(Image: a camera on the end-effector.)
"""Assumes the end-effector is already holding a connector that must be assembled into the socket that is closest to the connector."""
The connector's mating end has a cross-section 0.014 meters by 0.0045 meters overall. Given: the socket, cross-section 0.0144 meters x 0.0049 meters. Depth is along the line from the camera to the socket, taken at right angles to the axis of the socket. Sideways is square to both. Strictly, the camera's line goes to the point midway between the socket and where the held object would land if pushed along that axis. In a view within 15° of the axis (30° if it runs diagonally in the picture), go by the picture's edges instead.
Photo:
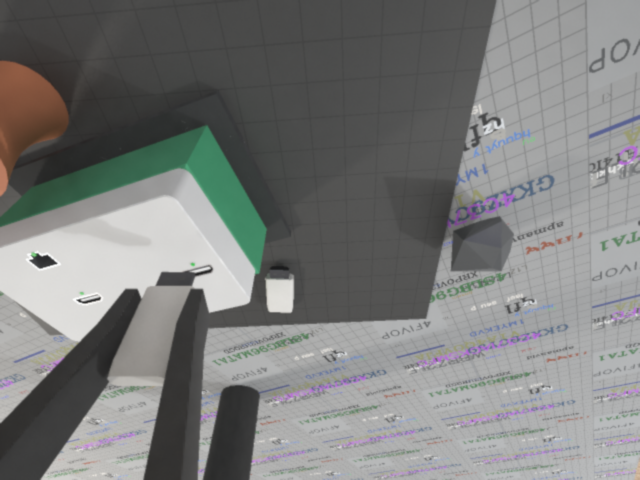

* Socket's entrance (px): (199, 271)
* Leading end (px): (179, 274)
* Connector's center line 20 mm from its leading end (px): (164, 312)
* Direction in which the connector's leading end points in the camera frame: [0.00, -0.68, 0.74]
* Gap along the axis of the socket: 10.6 mm
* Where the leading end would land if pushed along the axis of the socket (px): (185, 257)
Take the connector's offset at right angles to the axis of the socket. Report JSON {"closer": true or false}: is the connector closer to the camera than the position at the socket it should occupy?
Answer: {"closer": true}
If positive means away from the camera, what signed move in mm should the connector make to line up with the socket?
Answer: +6.6 mm
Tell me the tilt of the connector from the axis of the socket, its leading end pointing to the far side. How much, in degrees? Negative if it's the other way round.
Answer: 0
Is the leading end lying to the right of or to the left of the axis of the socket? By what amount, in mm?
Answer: 7.5 mm left
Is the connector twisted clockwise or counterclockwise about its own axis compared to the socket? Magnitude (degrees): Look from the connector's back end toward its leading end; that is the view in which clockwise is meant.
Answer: 19° clockwise
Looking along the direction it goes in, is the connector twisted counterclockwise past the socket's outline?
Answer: No.
